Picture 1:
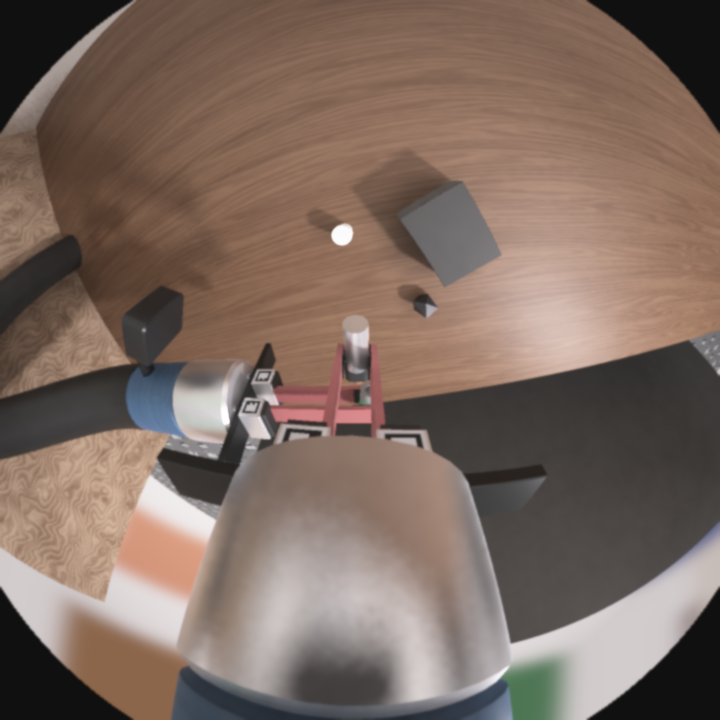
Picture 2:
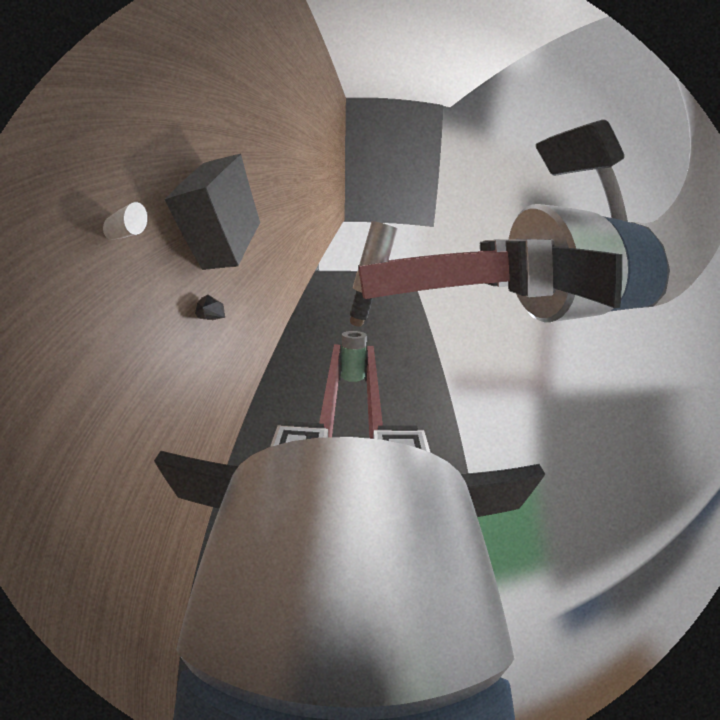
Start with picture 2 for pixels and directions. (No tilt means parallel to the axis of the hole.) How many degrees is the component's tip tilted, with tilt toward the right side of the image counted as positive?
-13°

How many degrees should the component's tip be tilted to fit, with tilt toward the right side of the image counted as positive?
13°

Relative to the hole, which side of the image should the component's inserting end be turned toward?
Right

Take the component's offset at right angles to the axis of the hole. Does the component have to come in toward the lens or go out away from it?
out

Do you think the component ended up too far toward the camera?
Yes

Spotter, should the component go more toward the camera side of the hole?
No

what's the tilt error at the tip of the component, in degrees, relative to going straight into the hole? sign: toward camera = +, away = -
-3°

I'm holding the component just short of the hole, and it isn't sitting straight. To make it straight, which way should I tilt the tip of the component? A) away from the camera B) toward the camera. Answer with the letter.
B
